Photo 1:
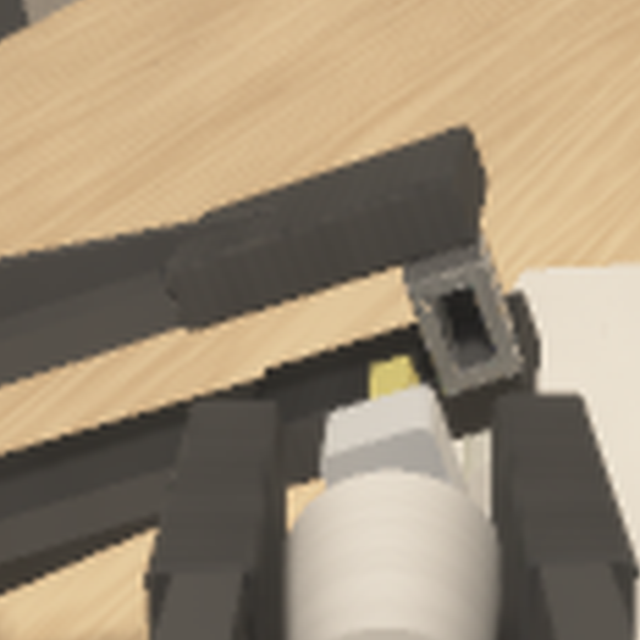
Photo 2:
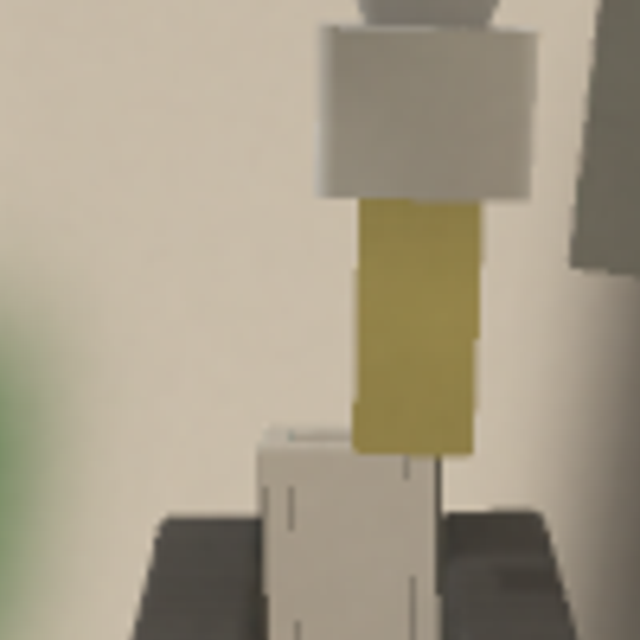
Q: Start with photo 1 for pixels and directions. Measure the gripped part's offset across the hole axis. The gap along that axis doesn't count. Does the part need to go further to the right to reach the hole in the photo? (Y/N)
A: Y
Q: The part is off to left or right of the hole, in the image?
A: Left
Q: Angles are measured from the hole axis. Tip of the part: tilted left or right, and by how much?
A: Right by 2°
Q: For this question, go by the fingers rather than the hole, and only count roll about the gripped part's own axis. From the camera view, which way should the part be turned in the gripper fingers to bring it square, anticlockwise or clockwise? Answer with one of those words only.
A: clockwise
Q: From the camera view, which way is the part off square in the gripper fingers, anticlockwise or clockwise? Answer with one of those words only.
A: anticlockwise
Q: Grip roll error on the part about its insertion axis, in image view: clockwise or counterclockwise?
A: counterclockwise
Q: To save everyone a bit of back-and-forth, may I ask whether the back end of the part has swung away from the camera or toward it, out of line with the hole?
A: Away
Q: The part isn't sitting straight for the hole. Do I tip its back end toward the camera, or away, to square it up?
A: Toward
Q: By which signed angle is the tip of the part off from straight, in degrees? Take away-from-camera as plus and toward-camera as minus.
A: -3°
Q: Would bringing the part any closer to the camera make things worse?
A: No
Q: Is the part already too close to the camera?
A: No
